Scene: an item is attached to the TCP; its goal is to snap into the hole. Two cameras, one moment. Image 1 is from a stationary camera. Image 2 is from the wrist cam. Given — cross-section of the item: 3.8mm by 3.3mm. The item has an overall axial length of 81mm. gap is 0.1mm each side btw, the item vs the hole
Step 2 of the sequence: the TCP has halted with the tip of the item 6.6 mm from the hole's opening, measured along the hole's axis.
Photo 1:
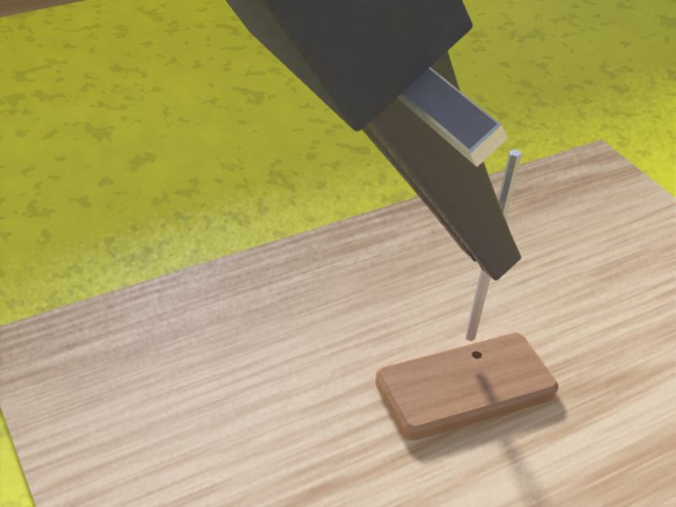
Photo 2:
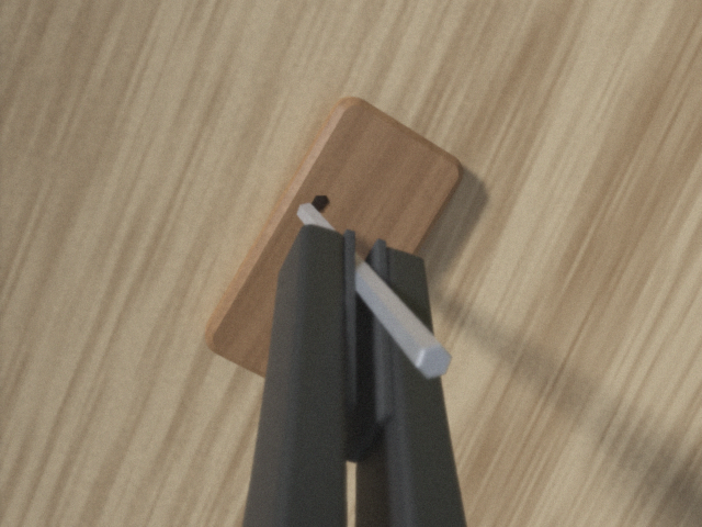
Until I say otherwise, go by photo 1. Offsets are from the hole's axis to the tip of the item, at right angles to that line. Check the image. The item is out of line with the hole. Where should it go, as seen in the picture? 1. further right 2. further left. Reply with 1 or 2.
1
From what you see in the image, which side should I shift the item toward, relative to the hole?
The right
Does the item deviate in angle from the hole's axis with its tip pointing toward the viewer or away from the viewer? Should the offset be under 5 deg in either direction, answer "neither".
neither
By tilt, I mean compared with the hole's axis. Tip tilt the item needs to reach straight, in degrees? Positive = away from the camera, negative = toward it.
-2°
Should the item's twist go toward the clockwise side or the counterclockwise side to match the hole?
clockwise
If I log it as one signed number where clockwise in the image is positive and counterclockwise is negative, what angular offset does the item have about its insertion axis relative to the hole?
-12°
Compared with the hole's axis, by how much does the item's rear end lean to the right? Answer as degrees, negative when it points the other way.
1
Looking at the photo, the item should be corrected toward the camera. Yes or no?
Yes
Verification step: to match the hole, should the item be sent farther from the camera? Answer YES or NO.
NO
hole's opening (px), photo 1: (476, 354)
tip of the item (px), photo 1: (469, 337)
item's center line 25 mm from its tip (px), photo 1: (482, 287)
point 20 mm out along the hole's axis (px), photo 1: (485, 314)
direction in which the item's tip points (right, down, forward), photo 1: [-0.07, 0.72, 0.69]
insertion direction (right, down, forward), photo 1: [-0.05, 0.75, 0.66]
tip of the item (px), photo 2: (306, 212)
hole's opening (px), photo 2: (321, 204)
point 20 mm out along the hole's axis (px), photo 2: (336, 221)
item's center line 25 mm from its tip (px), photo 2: (330, 240)
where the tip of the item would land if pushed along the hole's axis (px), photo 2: (302, 206)
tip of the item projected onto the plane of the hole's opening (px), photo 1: (467, 350)
